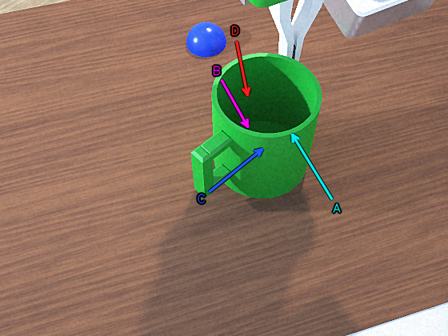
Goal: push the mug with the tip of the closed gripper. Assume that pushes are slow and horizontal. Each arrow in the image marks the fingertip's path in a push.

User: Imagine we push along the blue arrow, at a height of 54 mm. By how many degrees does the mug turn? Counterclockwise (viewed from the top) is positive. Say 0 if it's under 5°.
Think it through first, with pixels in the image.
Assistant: The push goes from [209, 191] to [261, 149].
In the image, it goes mostly right.
The center of mass is at [257, 137]. Projected to the push's height, it's at [258, 122].
The push's line passes below the center of mass.
Pushing right, below the center of mass, turns it counterclockwise.
Answer: 17
